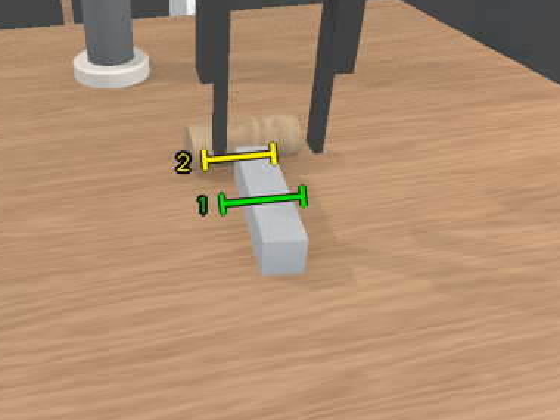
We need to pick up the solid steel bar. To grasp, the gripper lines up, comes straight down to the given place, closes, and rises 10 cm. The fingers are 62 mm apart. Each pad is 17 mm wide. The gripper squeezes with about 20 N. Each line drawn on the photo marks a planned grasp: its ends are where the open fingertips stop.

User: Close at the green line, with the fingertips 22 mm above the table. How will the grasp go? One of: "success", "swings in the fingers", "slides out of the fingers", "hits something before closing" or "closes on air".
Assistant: success
